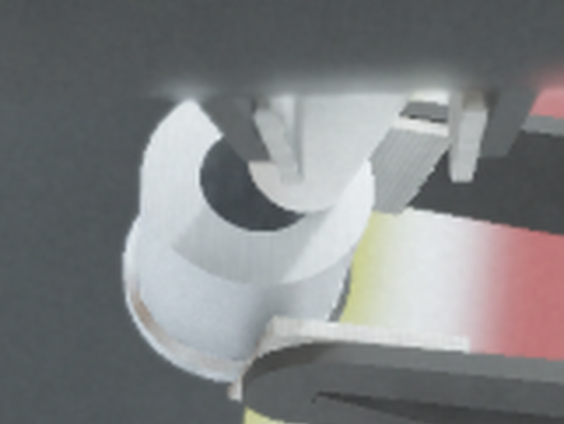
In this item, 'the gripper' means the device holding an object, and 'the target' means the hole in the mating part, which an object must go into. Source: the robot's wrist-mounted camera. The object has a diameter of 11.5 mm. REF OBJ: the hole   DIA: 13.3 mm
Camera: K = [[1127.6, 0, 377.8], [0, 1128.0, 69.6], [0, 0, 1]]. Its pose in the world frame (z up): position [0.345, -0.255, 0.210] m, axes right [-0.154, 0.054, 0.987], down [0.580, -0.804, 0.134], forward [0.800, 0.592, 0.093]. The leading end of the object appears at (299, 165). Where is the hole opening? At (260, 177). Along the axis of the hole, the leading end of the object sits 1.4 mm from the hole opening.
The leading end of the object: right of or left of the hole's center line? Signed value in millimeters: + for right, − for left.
3.8
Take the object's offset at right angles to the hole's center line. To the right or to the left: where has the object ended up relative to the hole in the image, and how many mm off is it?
To the right, 3.8 mm
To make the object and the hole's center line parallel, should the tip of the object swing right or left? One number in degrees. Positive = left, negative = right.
-9
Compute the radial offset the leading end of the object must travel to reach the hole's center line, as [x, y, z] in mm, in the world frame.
[-0.2, -1.5, -4.0]
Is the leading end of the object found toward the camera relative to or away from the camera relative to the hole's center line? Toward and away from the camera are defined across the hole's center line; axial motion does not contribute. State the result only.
away
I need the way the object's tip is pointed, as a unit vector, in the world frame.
[0.98, -0.01, -0.20]
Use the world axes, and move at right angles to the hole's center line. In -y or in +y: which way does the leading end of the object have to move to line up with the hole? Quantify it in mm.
1.5 mm -y
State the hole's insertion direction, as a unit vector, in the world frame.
[1.00, 0.00, -0.04]
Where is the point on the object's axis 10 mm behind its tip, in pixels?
(328, 118)
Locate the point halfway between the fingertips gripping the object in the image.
(374, 73)
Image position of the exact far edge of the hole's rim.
(273, 129)
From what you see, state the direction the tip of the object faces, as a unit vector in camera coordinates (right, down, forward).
[-0.35, 0.55, 0.76]
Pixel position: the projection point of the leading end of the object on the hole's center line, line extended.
(261, 171)
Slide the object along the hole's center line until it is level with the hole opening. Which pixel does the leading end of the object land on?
(297, 171)
